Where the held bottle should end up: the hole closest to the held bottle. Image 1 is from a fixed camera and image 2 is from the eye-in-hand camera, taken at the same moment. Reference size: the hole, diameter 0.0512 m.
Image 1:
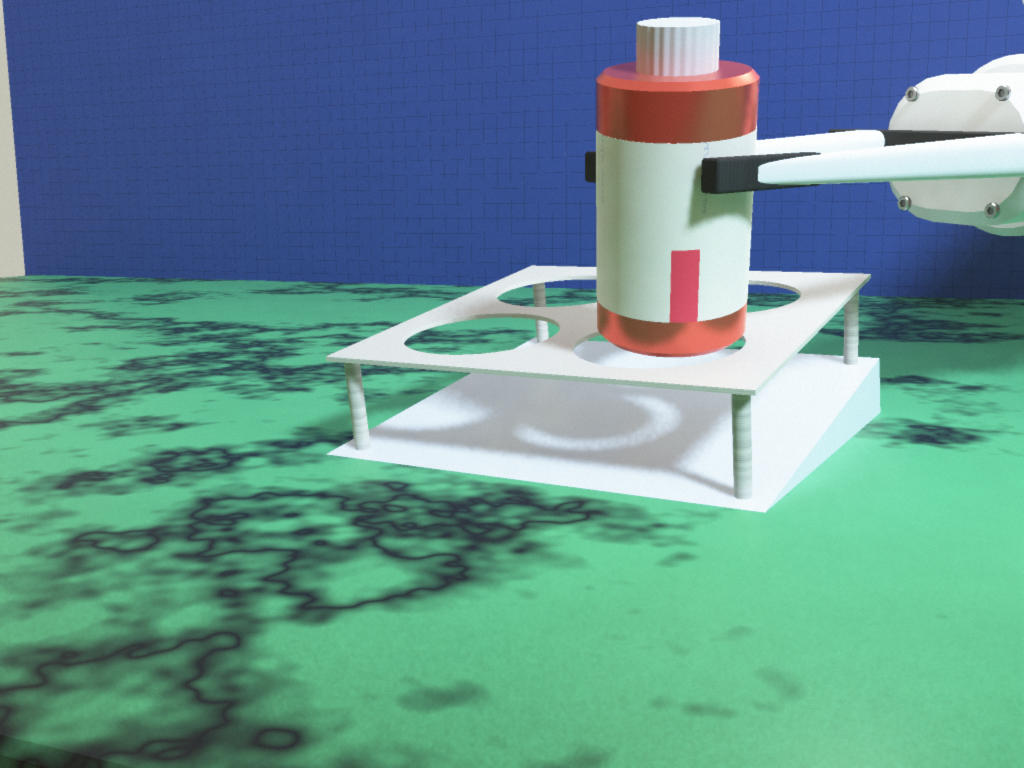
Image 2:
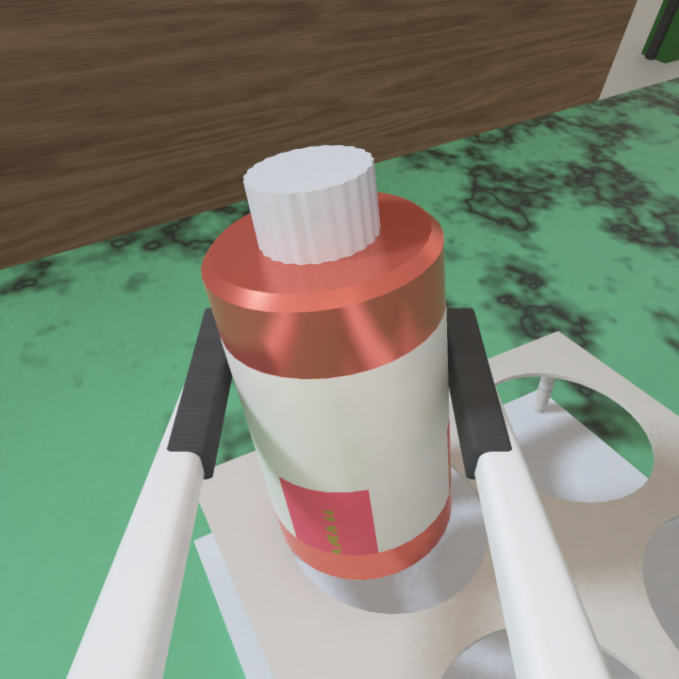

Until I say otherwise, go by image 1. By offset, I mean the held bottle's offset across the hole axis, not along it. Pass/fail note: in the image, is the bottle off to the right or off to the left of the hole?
Off to the right
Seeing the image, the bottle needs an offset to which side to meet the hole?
The left
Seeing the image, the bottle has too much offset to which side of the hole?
The right
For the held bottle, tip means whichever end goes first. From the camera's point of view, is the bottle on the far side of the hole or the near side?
The near side
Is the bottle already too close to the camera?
Yes
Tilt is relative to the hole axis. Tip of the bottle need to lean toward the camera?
Yes
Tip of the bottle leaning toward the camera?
No
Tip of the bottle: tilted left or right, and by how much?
Left by 3°
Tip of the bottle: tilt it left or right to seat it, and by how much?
Right by 3°
